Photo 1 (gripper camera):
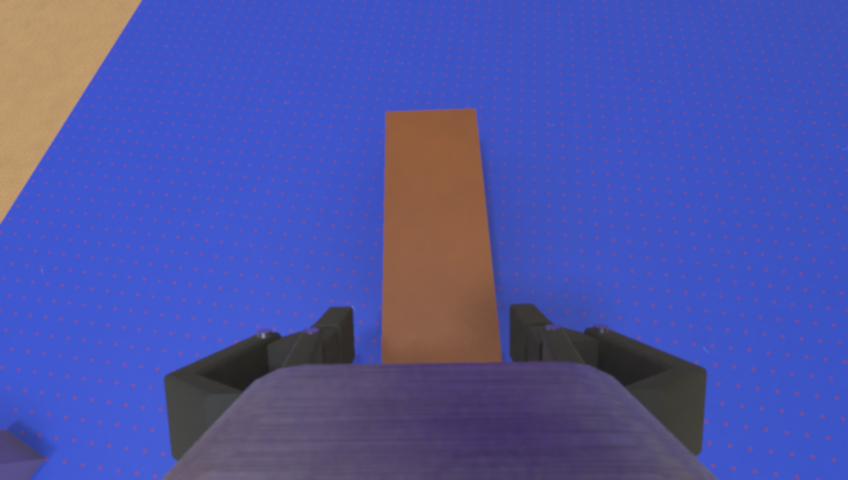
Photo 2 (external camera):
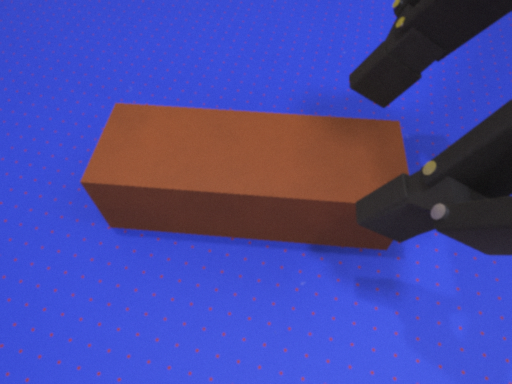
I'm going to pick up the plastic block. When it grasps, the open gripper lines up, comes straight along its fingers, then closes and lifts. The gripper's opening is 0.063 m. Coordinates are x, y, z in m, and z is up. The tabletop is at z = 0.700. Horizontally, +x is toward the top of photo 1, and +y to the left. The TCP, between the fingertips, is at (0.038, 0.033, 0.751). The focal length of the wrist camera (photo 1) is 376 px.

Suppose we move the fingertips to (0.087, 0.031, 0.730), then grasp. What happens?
It's held firmly, and lifts cleanly.

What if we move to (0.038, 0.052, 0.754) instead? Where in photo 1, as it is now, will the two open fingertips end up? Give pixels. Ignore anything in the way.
(306, 331) and (463, 329)

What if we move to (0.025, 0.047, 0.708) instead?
(340, 375) and (466, 373)

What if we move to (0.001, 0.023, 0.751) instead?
(374, 434) and (546, 432)

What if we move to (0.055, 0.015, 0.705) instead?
(407, 315) and (524, 313)

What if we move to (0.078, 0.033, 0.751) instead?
(360, 243) and (500, 240)

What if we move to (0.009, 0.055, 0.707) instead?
(321, 409) and (451, 407)

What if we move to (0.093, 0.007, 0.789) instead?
(414, 166) and (584, 163)

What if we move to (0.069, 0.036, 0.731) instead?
(361, 275) and (489, 273)
